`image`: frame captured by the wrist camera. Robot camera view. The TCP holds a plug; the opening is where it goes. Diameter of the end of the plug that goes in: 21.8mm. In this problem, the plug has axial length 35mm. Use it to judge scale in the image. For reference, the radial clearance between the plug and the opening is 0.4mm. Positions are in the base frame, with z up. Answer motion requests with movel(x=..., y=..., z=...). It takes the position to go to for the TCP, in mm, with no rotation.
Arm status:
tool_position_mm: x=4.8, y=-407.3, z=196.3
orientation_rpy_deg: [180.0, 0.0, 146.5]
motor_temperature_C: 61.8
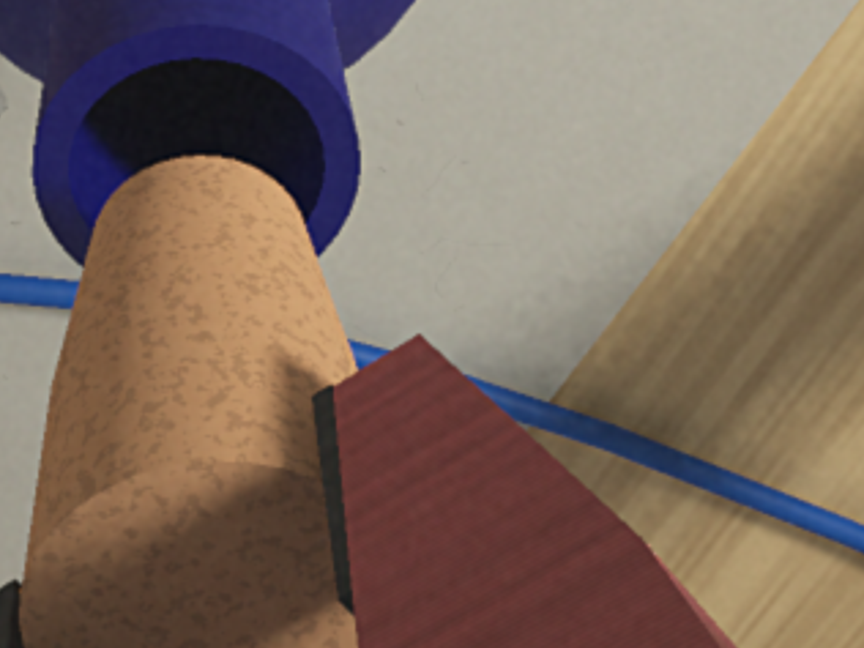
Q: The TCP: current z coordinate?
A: 196.3

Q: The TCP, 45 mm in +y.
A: movel(x=4.8, y=-362.3, z=196.3)

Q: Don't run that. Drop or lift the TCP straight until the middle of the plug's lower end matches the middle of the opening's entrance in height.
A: movel(x=4.8, y=-407.3, z=185.4)
